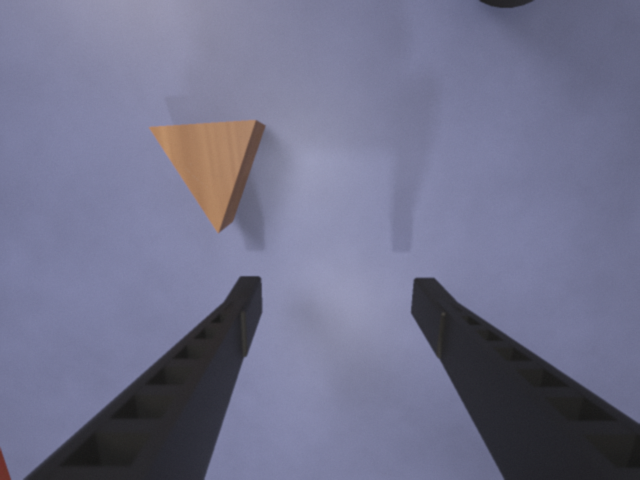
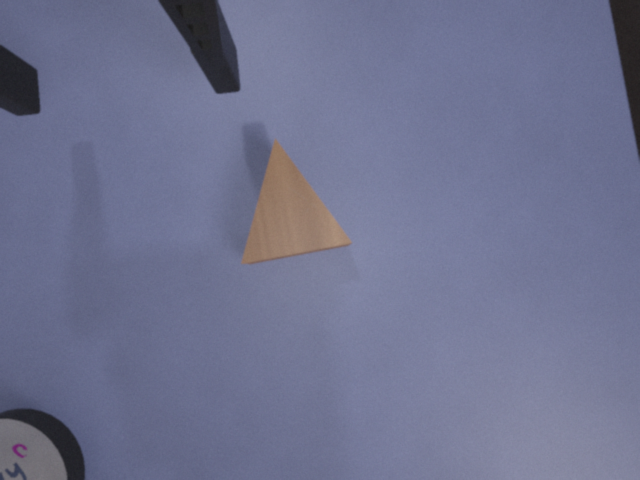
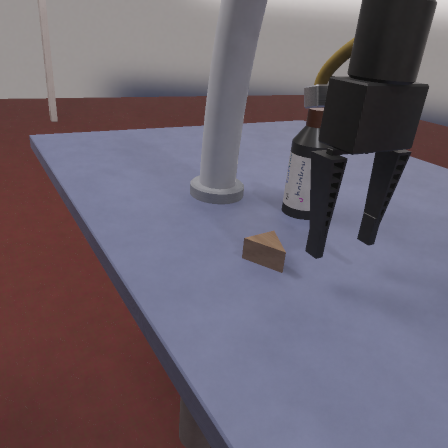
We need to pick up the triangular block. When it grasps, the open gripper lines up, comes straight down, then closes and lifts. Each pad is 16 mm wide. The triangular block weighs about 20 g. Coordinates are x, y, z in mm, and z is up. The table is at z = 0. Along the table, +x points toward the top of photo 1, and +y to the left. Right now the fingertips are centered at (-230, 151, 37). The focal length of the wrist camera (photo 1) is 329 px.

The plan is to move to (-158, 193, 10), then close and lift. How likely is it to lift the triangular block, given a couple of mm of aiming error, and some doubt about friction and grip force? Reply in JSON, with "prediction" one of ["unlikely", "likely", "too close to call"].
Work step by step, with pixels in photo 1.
Open fingertips: (177, 136) and (319, 138)
Their height above the table: 10 mm
Way in: a finger hits the triangular block at (160, 145).
Answer: {"prediction": "unlikely"}

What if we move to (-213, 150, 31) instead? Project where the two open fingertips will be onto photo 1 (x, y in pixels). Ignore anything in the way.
(264, 255) and (411, 257)

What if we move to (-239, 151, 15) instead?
(269, 292) and (398, 293)

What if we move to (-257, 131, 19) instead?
(306, 326) and (434, 327)

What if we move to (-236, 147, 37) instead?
(271, 305) and (419, 306)
